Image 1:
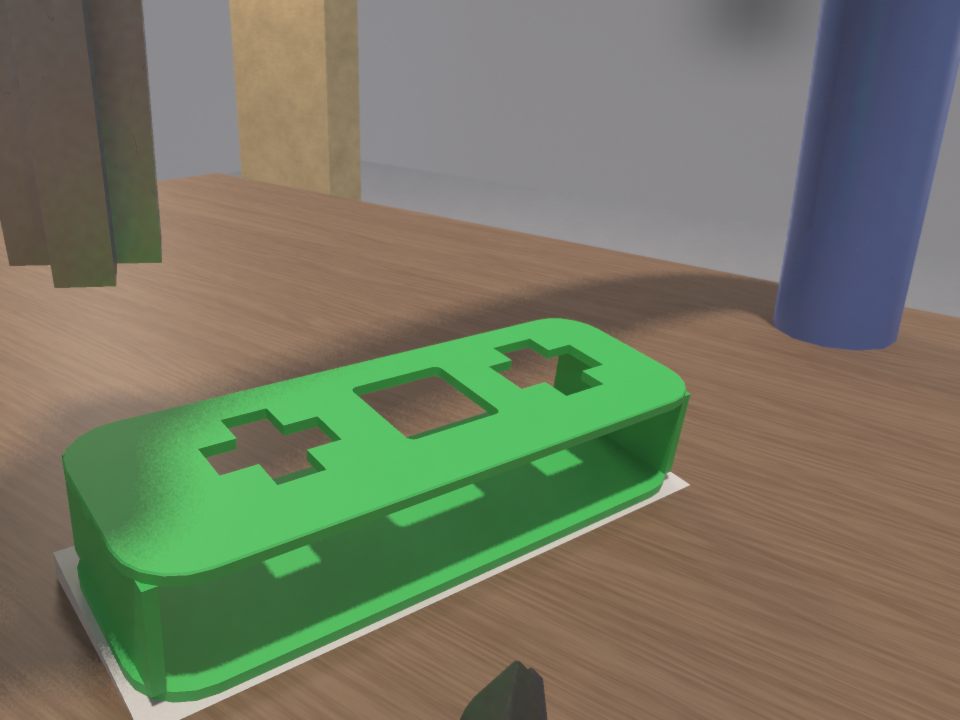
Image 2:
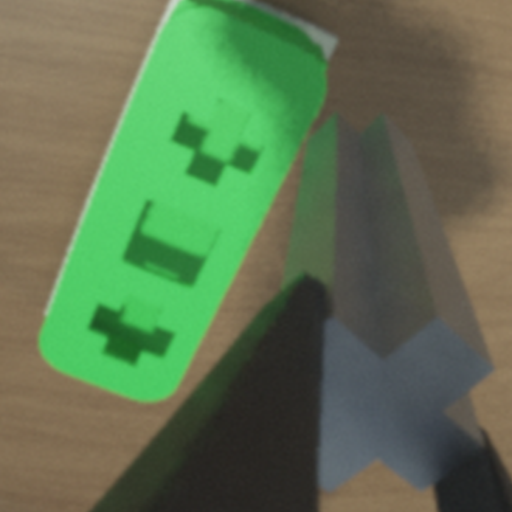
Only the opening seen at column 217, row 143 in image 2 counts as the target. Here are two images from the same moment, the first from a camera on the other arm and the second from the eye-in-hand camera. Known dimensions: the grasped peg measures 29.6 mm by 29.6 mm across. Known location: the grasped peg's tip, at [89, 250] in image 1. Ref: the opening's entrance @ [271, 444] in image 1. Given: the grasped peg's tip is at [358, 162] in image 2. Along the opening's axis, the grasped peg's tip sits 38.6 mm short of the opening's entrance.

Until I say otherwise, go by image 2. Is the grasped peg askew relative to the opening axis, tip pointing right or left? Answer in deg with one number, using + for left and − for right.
-6
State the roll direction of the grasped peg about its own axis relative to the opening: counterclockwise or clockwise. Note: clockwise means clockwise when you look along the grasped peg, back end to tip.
clockwise
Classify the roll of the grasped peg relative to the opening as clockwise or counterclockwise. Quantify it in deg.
20 degrees clockwise
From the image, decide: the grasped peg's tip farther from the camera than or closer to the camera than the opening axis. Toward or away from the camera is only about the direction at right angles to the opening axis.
closer
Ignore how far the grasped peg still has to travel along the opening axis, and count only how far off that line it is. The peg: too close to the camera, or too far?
Too close
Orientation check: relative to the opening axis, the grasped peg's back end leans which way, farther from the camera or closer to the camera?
closer
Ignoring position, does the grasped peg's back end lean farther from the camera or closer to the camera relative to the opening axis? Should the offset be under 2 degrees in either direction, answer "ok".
closer
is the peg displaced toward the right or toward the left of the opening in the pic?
toward the right
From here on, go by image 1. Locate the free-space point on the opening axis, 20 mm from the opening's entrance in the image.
[271, 367]
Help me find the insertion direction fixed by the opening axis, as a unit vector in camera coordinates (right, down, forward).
[-0.11, 0.88, 0.45]
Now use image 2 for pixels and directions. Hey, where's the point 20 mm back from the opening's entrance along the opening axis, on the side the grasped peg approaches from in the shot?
[214, 167]
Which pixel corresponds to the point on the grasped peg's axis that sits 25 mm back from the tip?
[361, 189]
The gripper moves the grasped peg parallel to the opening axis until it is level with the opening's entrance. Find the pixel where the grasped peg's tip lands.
[343, 116]
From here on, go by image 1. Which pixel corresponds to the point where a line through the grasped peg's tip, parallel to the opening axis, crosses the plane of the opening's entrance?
[105, 403]
